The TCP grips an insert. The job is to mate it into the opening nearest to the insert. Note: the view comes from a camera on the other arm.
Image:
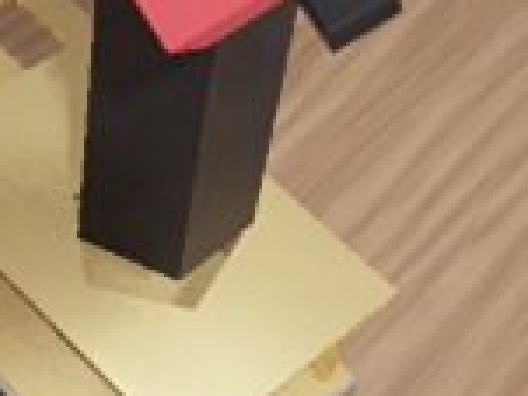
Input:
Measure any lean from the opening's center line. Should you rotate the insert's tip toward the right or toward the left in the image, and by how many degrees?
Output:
Toward the left, 5°

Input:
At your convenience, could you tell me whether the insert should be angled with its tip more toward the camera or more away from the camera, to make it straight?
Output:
Away

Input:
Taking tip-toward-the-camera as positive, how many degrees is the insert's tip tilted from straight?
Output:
3 degrees

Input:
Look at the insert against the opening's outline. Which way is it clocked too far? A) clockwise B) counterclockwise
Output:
A

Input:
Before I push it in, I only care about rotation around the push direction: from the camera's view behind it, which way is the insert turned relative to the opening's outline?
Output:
Clockwise

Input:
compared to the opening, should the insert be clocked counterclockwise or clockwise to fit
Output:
counterclockwise
